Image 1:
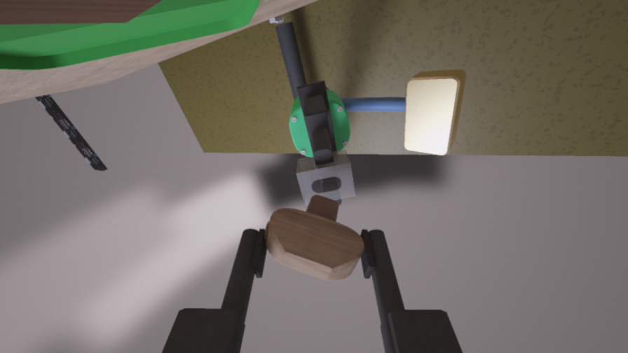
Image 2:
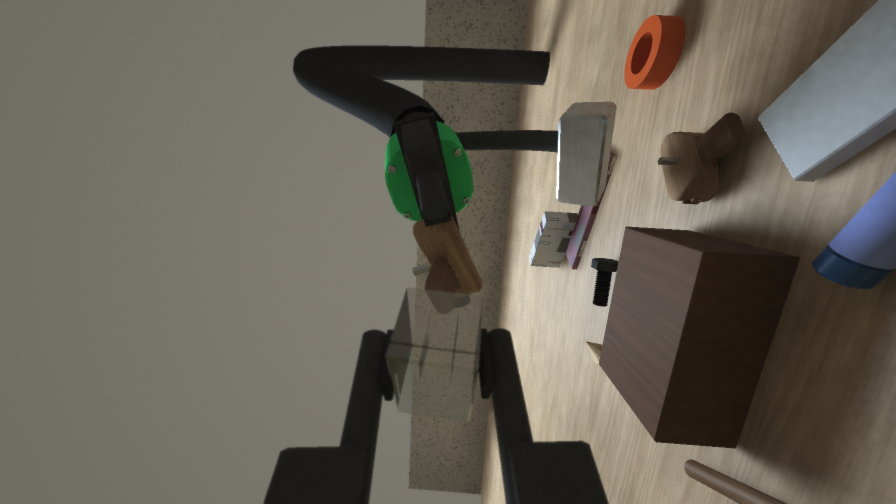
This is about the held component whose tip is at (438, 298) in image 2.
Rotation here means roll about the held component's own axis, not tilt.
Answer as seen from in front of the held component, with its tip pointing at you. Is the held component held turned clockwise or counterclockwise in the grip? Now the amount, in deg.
14 degrees counterclockwise
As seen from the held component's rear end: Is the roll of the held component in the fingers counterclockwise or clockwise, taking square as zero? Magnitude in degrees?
14 degrees clockwise
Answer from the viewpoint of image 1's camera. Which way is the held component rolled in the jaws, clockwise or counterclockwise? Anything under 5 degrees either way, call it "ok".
Clockwise
